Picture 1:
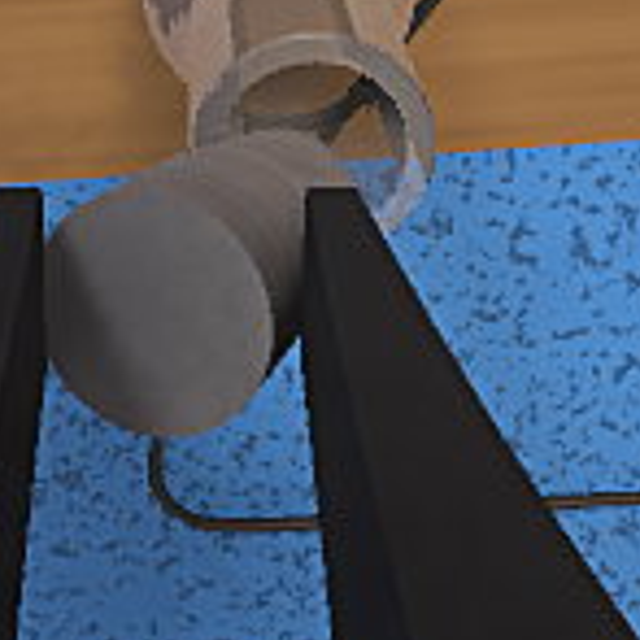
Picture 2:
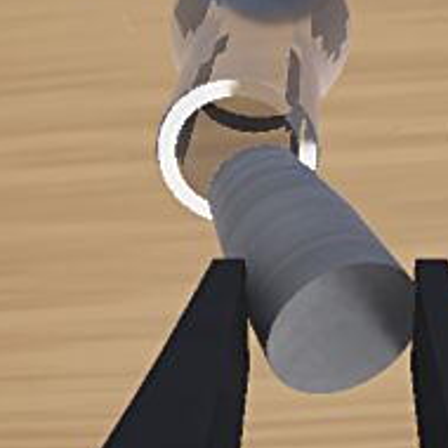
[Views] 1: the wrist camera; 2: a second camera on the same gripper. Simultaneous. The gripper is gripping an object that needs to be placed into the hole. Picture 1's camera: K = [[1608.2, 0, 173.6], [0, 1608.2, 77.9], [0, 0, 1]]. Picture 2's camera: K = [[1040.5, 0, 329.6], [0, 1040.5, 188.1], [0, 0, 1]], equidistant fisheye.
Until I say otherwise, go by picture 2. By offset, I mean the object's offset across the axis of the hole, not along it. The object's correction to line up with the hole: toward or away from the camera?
Away
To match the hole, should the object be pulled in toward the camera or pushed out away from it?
Pushed out
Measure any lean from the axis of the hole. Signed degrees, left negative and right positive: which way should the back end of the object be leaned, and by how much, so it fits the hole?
-23°
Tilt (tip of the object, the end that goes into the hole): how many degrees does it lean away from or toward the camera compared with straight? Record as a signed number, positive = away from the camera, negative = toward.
-3°
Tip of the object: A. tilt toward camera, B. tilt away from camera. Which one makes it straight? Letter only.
B
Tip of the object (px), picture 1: [283, 203]
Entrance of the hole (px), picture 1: [313, 151]
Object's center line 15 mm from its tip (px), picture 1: [220, 255]
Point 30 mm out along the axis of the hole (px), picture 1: [345, 304]
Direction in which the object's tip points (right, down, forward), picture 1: [0.38, -0.19, 0.90]
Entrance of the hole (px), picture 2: [236, 154]
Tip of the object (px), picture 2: [257, 189]
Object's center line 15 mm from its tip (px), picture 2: [299, 257]
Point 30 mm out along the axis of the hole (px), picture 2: [216, 267]
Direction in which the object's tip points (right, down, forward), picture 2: [-0.38, -0.52, 0.77]
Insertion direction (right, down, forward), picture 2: [0.00, -0.45, 0.89]
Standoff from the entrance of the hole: 11 mm
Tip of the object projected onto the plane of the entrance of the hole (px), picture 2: [262, 152]
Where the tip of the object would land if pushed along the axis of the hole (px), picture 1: [275, 153]
